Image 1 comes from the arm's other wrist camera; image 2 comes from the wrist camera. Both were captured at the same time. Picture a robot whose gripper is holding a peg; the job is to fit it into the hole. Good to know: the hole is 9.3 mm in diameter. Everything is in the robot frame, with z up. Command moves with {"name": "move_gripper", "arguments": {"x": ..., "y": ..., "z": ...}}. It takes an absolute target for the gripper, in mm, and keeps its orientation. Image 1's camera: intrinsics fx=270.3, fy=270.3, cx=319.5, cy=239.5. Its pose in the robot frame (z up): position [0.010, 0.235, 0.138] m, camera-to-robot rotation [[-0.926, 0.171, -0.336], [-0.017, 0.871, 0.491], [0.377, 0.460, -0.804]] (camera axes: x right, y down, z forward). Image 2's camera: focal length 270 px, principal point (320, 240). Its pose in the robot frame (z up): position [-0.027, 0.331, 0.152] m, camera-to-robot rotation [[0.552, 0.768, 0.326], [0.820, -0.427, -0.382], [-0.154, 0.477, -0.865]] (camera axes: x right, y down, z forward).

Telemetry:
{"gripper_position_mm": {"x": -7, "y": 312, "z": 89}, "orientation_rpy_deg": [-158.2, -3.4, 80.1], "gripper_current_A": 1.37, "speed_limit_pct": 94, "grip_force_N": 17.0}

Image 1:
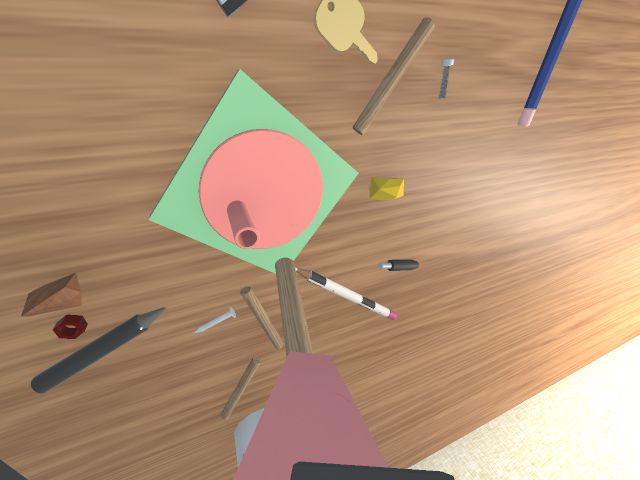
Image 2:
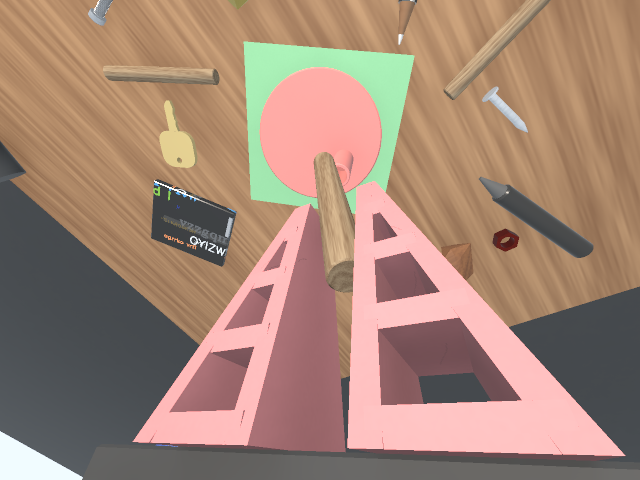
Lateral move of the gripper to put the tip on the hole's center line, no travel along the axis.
{"name": "move_gripper", "arguments": {"x": 5, "y": 309, "z": 89}}
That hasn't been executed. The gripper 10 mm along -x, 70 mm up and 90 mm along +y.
{"name": "move_gripper", "arguments": {"x": -17, "y": 402, "z": 159}}
